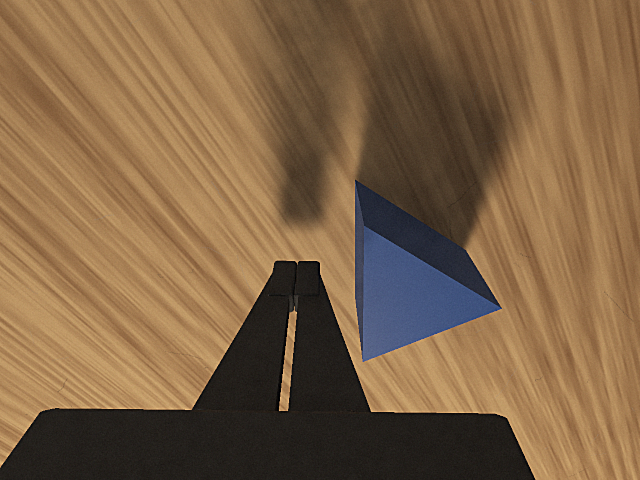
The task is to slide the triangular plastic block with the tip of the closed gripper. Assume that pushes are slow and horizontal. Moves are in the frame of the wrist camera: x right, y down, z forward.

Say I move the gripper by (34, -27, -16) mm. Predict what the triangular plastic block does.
It slides, and turns clockwise by about 35° (seen from above).
